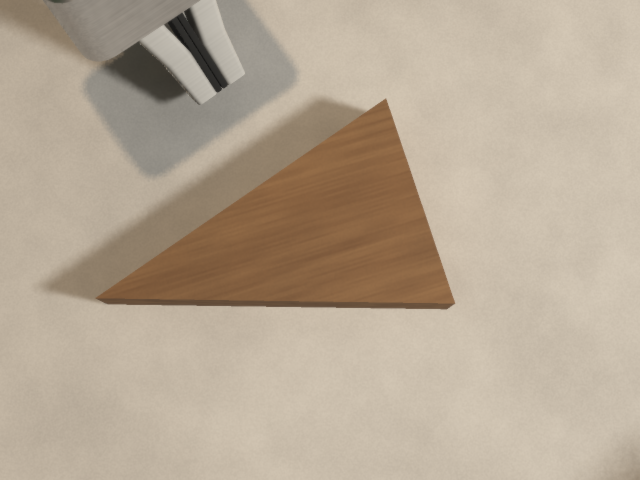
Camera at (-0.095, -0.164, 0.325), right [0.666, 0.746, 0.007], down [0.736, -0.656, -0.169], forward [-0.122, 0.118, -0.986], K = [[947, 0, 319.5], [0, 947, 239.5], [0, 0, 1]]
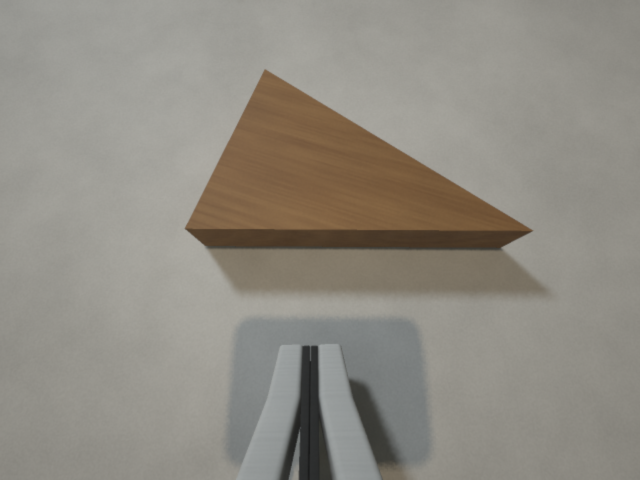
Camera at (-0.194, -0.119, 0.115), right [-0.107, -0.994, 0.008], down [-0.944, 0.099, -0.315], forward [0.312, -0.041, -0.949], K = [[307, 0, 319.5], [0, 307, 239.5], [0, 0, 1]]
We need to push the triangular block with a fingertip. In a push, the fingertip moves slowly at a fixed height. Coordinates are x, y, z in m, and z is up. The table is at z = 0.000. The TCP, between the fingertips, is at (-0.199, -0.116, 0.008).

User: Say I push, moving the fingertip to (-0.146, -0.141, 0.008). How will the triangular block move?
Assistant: It slides, and turns counterclockwise by about 15° (seen from above).

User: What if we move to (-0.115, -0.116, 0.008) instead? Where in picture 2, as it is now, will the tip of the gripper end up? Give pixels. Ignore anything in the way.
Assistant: (291, 140)

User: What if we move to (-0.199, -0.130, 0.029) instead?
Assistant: (360, 354)
